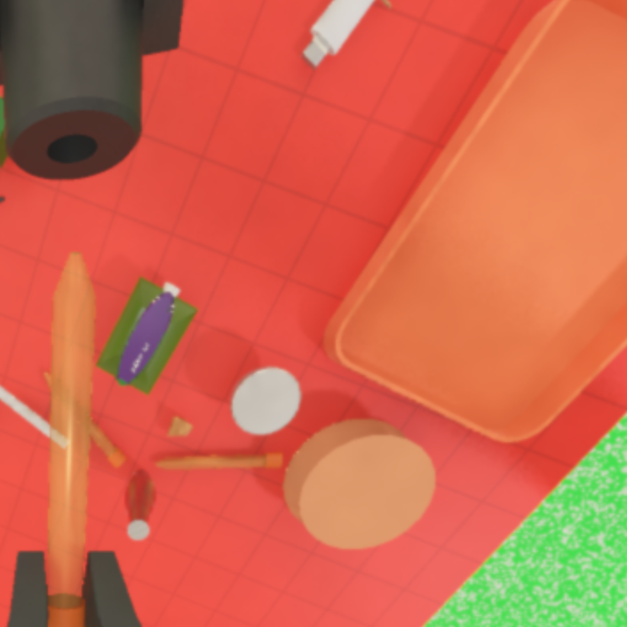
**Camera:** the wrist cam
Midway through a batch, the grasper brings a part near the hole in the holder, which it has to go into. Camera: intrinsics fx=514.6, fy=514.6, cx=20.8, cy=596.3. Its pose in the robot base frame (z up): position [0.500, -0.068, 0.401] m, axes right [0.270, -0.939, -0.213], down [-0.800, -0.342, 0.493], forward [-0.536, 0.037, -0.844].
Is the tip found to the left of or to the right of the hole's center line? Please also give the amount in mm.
right, 0.4 mm
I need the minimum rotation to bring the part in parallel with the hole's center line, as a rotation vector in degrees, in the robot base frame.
[-1, 6, 4]
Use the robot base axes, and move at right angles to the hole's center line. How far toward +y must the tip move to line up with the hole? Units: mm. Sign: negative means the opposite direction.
+0.4
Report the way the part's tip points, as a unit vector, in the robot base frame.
[0.94, 0.30, -0.14]
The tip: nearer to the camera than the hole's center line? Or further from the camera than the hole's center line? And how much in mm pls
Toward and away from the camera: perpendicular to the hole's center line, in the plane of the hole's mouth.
nearer, 2.5 mm
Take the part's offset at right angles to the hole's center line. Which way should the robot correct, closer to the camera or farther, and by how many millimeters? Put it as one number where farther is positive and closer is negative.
+2.5 mm
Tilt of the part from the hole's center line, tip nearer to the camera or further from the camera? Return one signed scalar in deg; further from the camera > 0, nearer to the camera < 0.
-6
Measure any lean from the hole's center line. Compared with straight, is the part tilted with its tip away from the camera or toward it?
It's tilted with its tip toward the camera.
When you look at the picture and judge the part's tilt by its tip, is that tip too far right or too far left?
The tip is too far right.
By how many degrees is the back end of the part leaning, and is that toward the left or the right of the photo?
3°, toward the left.
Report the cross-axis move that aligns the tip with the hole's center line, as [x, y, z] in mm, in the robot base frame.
[-0.8, 0.4, -2.3]
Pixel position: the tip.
(75, 253)
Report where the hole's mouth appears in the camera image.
(72, 149)
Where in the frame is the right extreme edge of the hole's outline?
(97, 146)
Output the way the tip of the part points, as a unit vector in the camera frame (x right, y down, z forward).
[0.00, -0.93, -0.38]
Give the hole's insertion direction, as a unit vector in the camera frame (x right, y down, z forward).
[-0.05, -0.96, -0.27]
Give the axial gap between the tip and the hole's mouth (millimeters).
18.6 mm
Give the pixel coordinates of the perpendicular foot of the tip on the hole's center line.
(74, 257)
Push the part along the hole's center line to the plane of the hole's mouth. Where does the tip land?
(73, 142)
